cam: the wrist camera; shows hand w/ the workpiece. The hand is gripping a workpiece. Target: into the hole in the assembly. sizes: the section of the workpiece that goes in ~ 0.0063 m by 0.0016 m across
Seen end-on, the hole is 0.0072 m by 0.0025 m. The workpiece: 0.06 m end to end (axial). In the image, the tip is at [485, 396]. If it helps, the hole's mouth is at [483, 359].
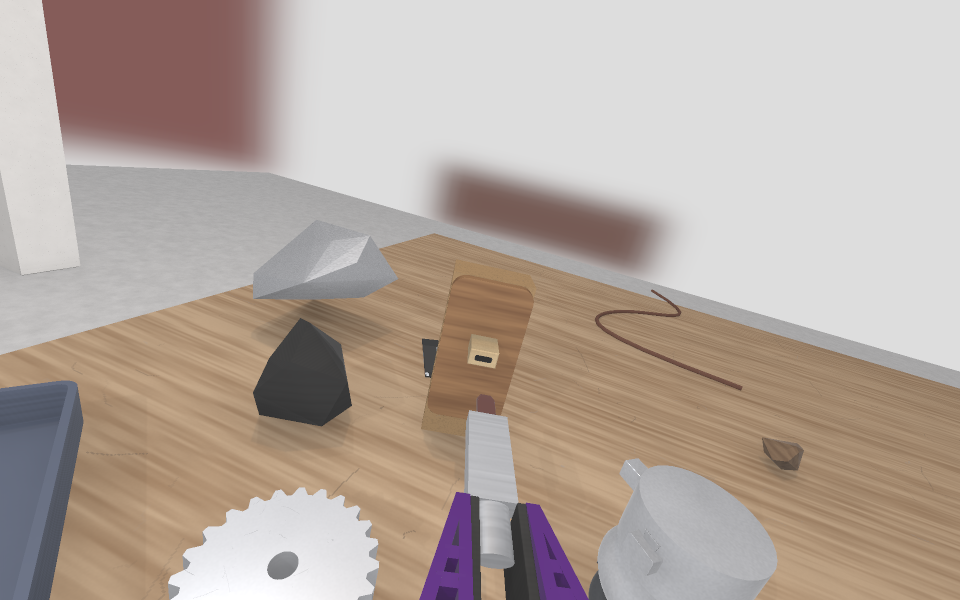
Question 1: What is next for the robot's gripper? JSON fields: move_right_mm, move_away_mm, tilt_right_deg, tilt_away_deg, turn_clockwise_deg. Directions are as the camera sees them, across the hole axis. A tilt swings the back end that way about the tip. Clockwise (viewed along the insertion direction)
{"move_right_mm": 0.0, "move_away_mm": 0.0, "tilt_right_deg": 0, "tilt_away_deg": 0, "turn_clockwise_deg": 0}

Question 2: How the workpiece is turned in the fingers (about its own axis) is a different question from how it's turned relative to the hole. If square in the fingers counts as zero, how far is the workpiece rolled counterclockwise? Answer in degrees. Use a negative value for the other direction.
0

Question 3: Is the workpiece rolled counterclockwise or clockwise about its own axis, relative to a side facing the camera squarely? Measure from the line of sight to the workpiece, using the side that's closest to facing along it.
clockwise
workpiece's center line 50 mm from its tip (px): [491, 521]
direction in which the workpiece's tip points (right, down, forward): [-0.02, -0.36, 0.93]
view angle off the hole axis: 30°

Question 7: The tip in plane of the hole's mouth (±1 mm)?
no
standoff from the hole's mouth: 26.5 mm
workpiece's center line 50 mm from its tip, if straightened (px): [491, 521]
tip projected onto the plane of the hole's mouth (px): [483, 359]
